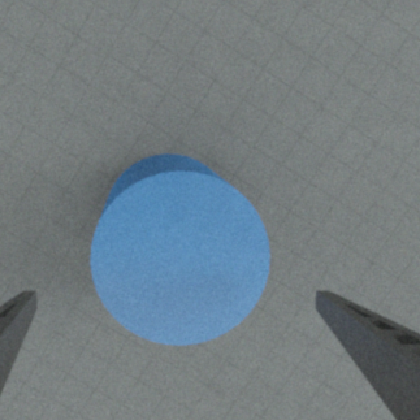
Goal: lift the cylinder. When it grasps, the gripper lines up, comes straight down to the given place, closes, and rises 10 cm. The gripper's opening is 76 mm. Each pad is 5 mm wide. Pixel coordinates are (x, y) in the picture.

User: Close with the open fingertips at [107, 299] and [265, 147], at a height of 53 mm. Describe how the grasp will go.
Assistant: It's held firmly, and lifts cleanly.
